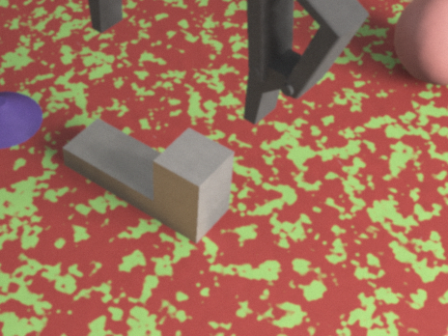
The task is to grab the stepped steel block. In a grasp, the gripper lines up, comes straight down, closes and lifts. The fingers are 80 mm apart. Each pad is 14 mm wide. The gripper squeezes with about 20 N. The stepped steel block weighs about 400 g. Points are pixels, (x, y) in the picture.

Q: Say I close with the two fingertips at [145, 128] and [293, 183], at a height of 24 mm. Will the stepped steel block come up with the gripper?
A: No.
